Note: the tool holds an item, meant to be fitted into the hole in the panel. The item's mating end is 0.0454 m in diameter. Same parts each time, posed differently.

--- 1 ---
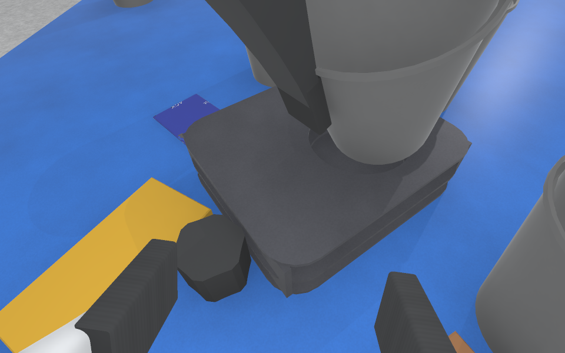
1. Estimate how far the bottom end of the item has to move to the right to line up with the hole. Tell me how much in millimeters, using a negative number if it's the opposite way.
-7.2
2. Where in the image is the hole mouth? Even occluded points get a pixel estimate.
(359, 135)
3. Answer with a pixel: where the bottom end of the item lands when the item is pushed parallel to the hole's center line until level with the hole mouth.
(375, 134)

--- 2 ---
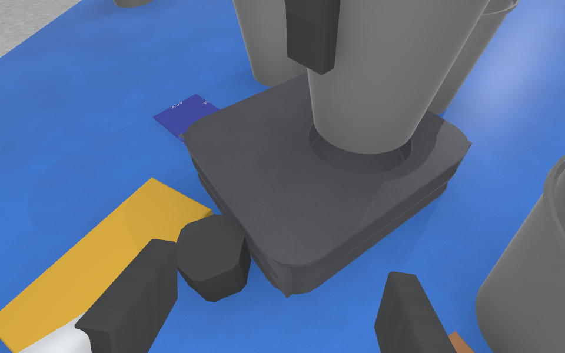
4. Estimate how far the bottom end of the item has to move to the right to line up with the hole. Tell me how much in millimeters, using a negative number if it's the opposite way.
0.0
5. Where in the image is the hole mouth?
(359, 135)
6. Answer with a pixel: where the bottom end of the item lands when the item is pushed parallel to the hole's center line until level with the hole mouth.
(359, 135)

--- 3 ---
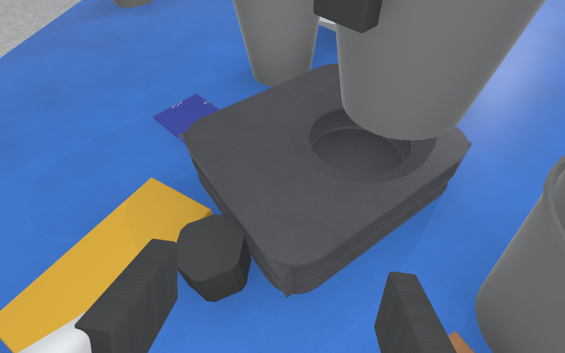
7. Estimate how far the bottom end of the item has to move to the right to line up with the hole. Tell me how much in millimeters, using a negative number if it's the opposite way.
-13.2
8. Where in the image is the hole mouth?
(359, 135)
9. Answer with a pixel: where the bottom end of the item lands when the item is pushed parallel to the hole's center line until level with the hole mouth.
(385, 152)

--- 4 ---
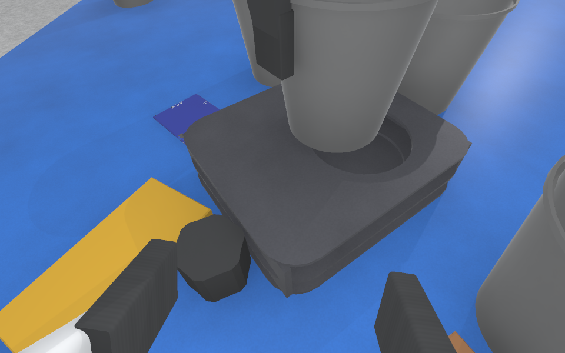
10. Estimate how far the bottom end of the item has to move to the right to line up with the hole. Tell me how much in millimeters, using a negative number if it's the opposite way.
13.7
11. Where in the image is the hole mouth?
(359, 135)
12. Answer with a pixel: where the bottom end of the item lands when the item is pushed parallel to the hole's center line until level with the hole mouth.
(333, 122)
